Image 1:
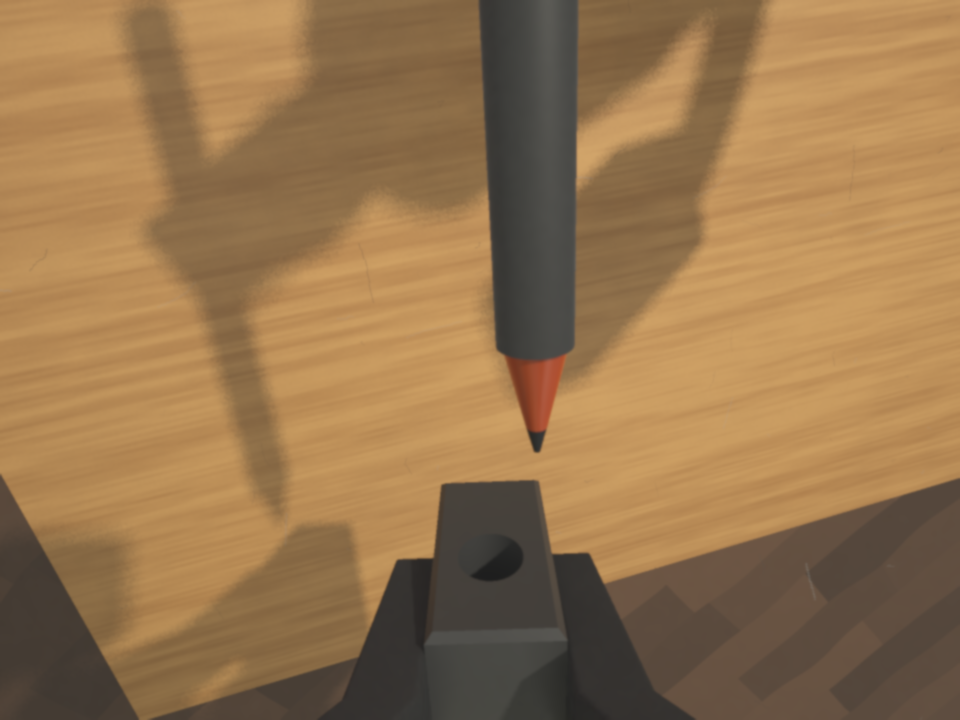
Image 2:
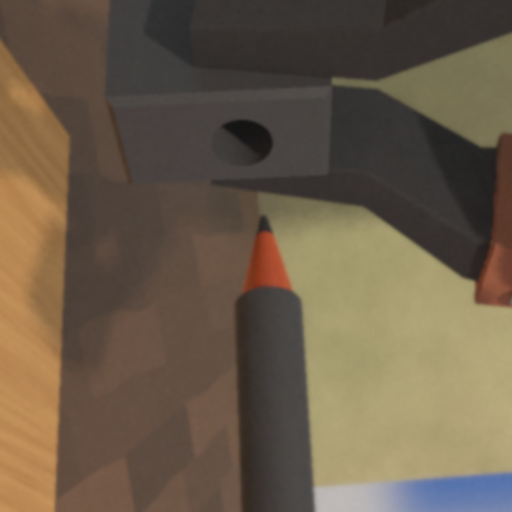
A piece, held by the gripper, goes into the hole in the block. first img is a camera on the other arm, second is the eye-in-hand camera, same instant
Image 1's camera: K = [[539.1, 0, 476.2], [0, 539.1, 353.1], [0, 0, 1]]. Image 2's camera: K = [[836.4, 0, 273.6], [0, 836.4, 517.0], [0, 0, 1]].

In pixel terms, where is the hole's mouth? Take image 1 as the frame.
[490, 556]

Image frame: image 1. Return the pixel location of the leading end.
[537, 450]

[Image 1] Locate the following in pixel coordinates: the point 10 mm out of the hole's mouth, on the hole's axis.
[488, 499]

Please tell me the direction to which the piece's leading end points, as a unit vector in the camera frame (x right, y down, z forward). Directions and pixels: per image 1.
[0.06, 0.92, 0.38]

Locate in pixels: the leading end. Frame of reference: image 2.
[263, 216]

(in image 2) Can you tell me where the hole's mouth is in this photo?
[242, 143]

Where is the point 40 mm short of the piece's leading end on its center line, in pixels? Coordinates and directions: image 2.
[277, 484]

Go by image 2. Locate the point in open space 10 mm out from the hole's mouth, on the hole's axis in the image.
[243, 195]

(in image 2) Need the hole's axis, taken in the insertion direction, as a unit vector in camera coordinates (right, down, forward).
[-0.03, -0.94, 0.34]

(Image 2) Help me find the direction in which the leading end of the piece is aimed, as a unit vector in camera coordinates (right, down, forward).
[-0.04, -0.94, 0.33]

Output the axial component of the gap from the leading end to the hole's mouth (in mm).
19.4 mm

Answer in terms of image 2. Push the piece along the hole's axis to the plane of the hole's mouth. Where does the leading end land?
[260, 109]

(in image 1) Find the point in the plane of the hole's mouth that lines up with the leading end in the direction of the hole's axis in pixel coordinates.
[537, 570]

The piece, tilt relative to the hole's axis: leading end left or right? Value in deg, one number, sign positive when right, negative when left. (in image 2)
-1

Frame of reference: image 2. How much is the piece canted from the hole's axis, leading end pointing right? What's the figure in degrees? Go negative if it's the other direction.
-1

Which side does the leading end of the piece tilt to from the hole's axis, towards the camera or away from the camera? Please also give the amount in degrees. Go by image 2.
towards, 1°

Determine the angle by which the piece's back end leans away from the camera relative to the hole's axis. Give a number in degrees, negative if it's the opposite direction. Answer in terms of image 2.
1

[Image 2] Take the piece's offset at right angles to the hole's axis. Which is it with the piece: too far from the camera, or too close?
Too close to the camera, 6.6 mm.

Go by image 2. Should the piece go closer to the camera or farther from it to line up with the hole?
Farther
